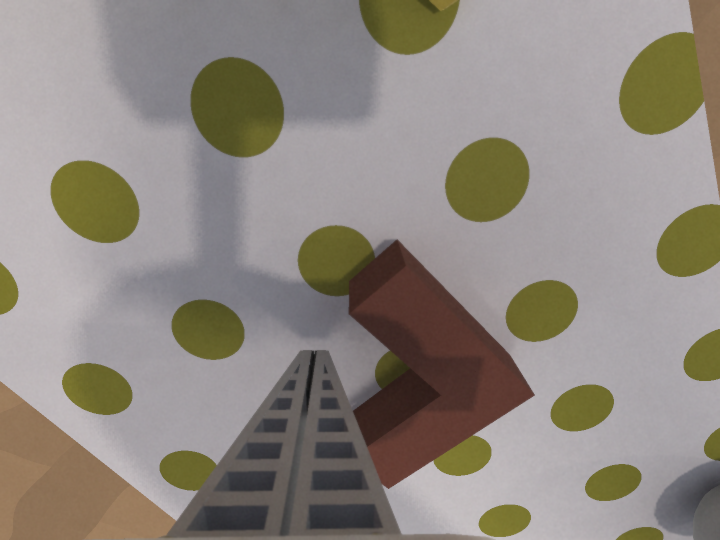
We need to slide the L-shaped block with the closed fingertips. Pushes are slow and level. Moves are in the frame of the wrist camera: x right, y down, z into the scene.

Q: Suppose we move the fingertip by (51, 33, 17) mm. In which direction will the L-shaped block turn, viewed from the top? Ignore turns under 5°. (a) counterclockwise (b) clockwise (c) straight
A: a

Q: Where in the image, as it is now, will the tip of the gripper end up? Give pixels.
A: (445, 434)

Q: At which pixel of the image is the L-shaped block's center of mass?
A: (426, 373)

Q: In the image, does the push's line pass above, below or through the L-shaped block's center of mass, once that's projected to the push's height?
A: Below it
